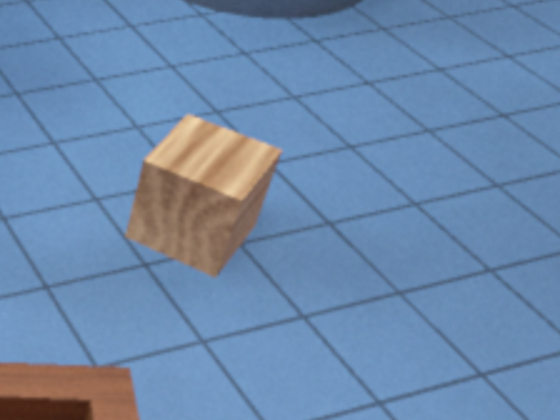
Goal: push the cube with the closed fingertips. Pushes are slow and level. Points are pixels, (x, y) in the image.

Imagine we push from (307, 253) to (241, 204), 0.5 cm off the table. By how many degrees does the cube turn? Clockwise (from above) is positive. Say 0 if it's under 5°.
-40
